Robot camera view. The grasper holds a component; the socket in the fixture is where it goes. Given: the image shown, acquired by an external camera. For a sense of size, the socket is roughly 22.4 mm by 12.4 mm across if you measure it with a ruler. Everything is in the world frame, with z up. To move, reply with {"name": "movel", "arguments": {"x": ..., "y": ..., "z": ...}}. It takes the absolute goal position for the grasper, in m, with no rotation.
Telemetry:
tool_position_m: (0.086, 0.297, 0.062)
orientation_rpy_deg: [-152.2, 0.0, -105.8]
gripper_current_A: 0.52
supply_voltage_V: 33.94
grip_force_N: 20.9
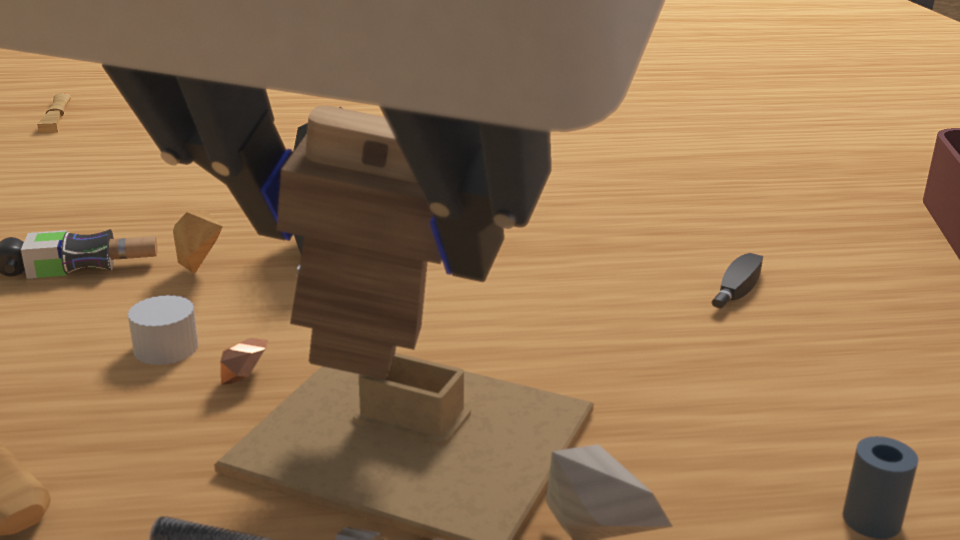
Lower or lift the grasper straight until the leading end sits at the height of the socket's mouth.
{"name": "movel", "arguments": {"x": 0.086, "y": 0.297, "z": 0.057}}
